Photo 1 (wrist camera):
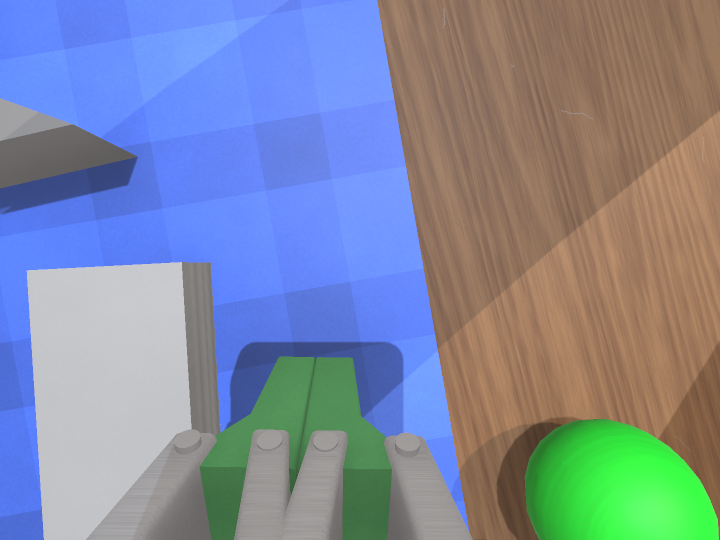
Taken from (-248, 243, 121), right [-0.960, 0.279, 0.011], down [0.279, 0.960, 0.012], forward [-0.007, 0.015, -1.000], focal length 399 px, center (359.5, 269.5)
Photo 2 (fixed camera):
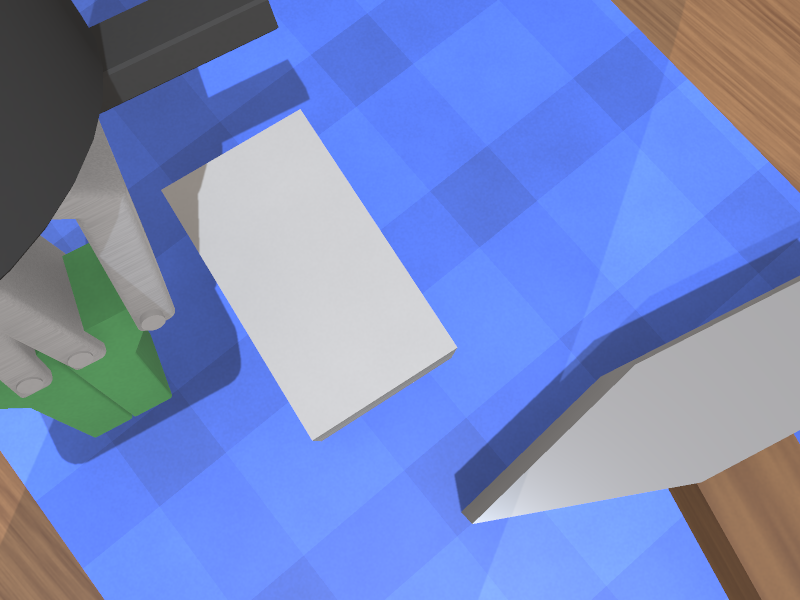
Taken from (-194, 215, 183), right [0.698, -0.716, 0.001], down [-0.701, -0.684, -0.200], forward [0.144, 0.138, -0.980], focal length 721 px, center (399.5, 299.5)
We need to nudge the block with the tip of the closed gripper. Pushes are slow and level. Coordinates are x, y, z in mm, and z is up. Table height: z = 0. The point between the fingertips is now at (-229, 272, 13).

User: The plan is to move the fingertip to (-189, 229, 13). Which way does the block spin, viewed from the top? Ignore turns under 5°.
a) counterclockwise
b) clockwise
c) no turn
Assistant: a

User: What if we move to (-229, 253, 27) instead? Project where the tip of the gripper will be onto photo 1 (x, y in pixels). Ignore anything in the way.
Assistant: (289, 331)

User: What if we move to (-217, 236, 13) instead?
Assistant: (238, 272)

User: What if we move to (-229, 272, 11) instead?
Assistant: (317, 385)
